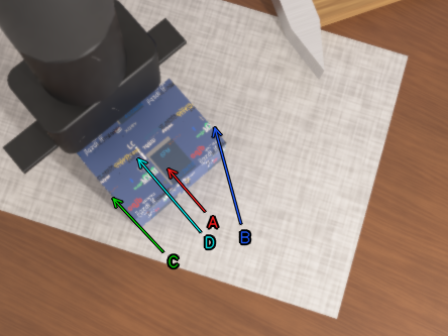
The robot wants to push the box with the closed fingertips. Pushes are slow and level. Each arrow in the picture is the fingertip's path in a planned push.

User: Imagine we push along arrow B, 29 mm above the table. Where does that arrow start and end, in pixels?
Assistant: From (240, 223) to (214, 128)

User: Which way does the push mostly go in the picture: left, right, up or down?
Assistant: up

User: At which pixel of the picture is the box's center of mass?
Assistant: (153, 156)

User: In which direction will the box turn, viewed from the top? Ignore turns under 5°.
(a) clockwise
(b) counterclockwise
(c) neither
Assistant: b
